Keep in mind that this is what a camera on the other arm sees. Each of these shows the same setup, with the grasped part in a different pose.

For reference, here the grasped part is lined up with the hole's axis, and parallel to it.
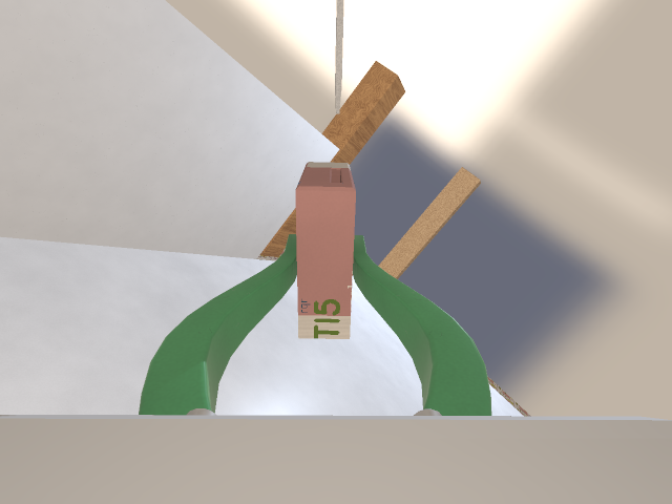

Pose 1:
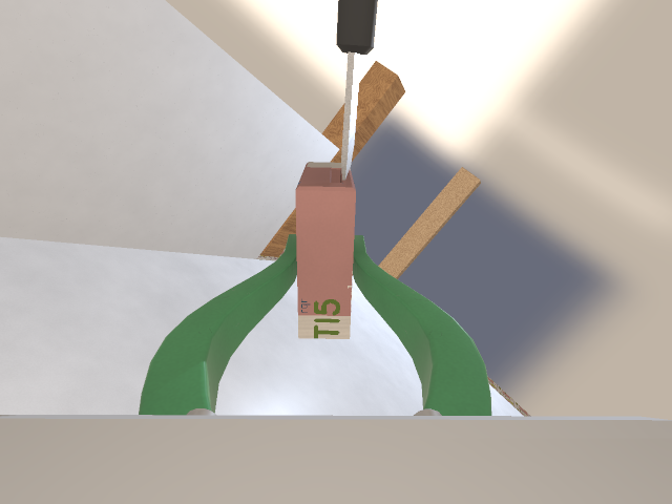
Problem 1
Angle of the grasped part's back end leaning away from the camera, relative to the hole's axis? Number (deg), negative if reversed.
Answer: -5

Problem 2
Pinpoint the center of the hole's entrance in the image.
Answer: [336, 174]

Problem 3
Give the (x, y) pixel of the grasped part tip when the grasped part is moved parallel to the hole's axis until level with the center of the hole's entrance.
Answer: [346, 174]

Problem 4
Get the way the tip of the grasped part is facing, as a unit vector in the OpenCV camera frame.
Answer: [-0.06, 0.89, 0.46]

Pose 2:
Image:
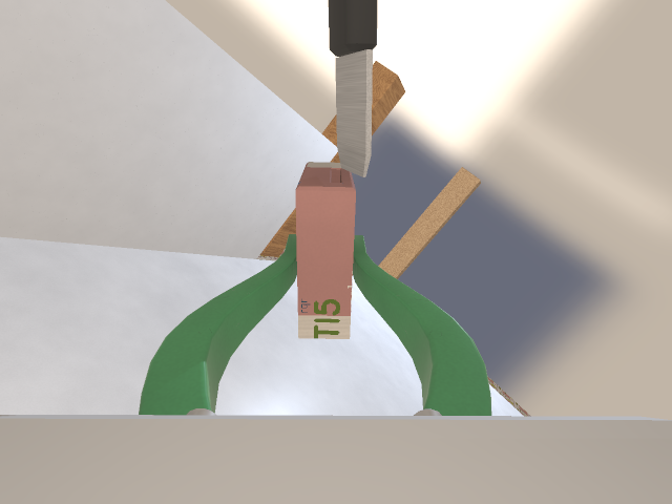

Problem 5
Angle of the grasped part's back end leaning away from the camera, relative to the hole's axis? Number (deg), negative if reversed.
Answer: 0

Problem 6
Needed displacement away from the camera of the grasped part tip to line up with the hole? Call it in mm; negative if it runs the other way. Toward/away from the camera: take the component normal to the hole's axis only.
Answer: 0

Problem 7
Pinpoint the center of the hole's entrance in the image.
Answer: [336, 174]

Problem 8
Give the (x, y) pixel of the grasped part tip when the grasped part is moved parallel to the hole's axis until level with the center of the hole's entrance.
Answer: [352, 174]

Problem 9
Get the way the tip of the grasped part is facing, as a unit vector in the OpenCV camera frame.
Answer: [0.02, 0.92, 0.39]

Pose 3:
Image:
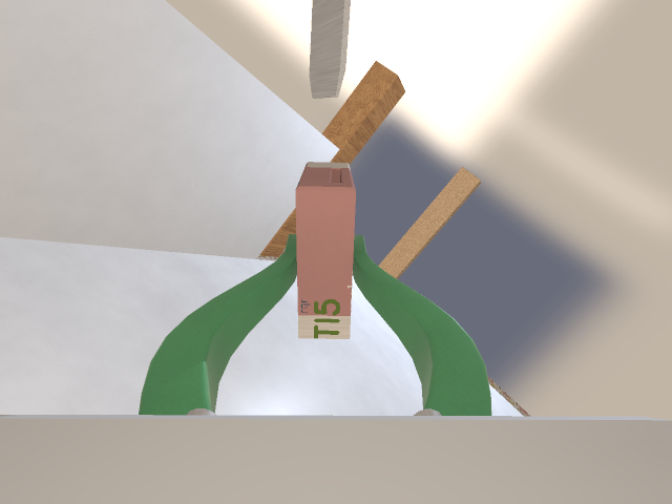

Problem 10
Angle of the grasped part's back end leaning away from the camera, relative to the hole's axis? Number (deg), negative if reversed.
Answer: 4

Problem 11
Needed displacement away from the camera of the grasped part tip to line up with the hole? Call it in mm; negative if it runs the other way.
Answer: -2

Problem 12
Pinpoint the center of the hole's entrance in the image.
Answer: [336, 174]

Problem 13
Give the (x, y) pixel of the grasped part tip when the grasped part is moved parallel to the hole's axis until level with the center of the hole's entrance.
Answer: [323, 173]

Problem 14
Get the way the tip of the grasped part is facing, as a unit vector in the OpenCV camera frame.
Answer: [-0.08, 0.94, 0.32]

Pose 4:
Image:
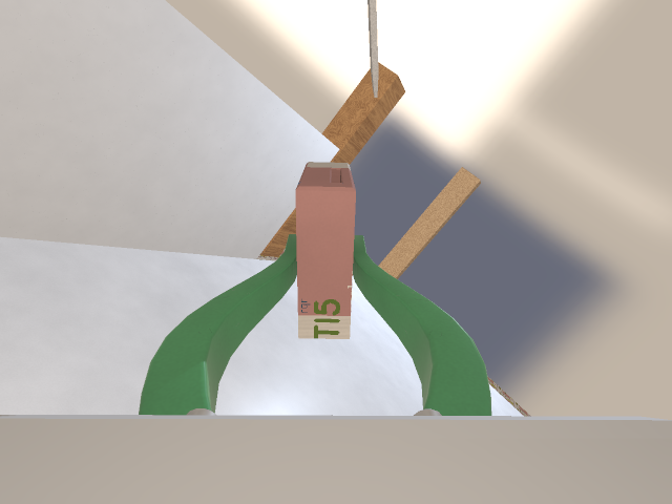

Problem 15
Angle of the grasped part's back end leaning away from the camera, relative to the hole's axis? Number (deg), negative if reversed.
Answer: -9

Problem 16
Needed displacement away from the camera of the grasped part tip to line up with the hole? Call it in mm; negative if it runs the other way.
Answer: -11

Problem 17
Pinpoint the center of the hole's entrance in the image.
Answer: [336, 174]

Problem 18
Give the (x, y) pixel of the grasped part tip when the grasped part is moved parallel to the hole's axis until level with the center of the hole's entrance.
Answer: [370, 170]

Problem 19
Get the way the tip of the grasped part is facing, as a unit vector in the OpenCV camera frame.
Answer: [0.08, 0.85, 0.52]
